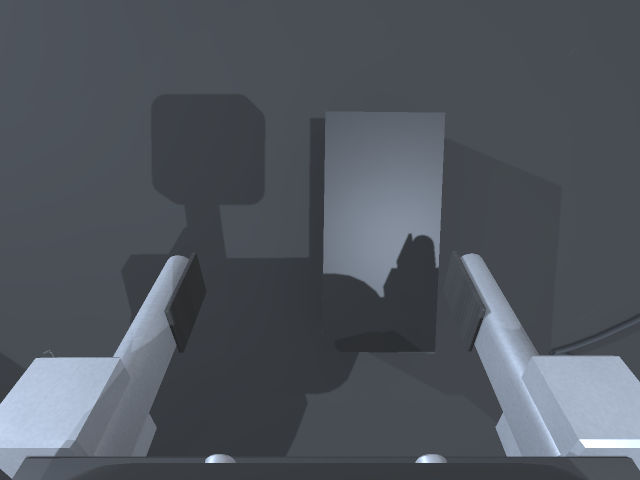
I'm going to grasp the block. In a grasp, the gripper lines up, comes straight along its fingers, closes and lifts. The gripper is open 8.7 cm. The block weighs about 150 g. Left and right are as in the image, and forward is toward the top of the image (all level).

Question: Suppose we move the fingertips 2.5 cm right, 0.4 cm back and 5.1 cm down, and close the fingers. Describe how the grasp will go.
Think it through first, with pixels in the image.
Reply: Open fingertips: (287, 262) and (463, 261)
Their height above the table: 0.9 cm
Way in: clear.
The fingers overlap it by 3.1 cm from their tips.
Width at the pads: 5.0 cm
Once gripped, the pads press on it head-on.
Weight: about 150 g
Center of mass: (376, 233)
The pads can hold that.
Answer: It's held firmly, and lifts cleanly.

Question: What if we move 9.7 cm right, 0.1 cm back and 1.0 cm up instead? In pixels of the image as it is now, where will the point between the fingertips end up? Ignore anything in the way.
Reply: (623, 282)

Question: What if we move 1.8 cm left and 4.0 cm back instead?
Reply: (276, 379)

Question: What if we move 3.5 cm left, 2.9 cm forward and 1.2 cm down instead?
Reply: (233, 192)

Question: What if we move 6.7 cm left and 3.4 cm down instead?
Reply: (174, 258)

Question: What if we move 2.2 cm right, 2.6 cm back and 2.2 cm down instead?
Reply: (375, 322)

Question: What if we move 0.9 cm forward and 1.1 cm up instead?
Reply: (324, 251)
